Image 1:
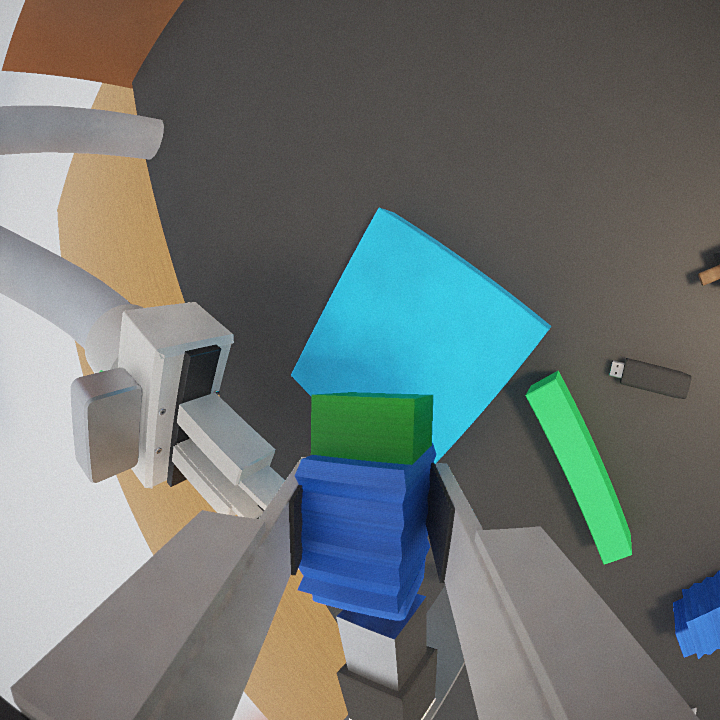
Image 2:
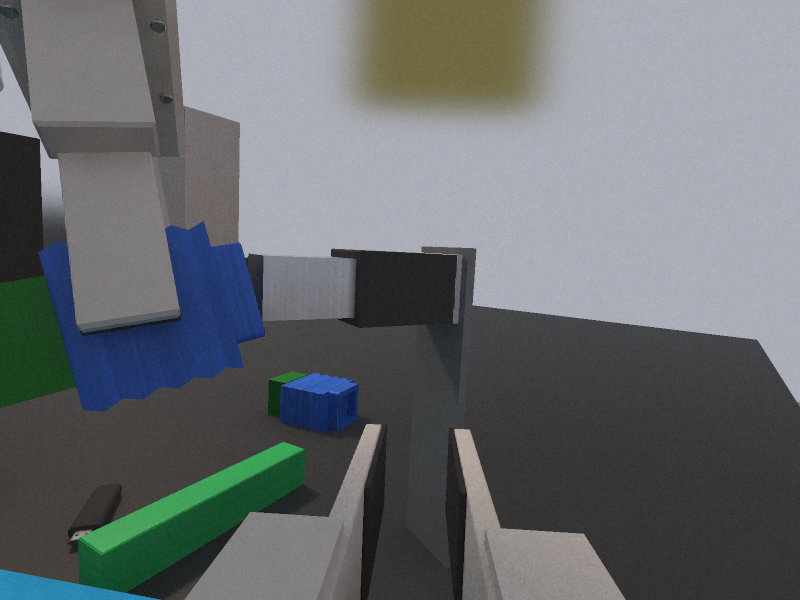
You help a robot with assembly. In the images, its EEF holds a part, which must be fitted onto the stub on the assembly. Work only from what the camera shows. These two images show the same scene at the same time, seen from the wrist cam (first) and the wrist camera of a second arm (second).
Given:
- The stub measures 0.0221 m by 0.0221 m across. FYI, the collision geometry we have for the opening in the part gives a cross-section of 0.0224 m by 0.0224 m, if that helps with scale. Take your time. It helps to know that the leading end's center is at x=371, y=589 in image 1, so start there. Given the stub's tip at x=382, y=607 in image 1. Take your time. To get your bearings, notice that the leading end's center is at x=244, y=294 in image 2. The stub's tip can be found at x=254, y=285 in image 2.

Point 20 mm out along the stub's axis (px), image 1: x=377, y=564
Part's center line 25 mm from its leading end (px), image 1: x=373, y=525
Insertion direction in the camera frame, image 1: [0.10, 0.99, 0.14]
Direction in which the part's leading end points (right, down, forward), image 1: [-0.02, 1.00, -0.05]
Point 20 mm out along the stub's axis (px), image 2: x=193, y=285
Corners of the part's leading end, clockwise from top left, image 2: x=240, y=240, x=266, y=336, x=248, y=339, x=226, y=259
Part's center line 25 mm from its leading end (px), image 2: x=164, y=312
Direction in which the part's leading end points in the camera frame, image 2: [0.84, -0.23, 0.49]
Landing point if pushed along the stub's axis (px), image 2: x=258, y=294
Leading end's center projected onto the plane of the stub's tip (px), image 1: x=372, y=598
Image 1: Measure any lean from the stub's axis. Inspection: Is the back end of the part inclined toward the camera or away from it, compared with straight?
The back end is inclined 10.7° away from the camera.
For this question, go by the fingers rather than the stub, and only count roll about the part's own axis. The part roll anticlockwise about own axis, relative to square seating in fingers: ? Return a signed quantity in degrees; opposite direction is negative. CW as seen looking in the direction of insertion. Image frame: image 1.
-17.9
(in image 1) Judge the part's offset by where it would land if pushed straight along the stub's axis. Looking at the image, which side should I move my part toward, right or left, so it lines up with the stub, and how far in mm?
Right, 3 mm
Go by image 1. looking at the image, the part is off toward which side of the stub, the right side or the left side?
the left side
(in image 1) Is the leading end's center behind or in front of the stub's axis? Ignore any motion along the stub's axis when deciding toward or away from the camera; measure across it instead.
Behind
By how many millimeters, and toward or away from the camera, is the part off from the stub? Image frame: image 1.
5 mm away from the camera.
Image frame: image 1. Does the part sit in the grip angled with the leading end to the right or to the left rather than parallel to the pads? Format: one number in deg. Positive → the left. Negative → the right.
-1.2
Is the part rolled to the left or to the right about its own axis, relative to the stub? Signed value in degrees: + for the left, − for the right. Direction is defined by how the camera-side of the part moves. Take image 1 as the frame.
-13.5
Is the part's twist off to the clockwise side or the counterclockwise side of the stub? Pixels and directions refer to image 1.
counterclockwise
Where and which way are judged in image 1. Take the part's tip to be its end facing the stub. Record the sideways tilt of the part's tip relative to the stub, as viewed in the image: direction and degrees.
Left, 7.2°
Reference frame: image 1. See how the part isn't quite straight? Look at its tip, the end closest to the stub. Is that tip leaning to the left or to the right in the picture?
Left
